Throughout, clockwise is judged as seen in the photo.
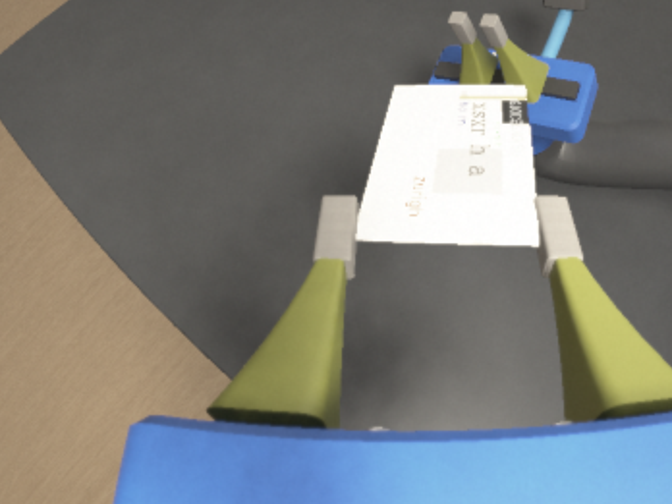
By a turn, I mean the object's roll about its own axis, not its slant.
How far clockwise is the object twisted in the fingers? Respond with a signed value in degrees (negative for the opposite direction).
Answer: -6
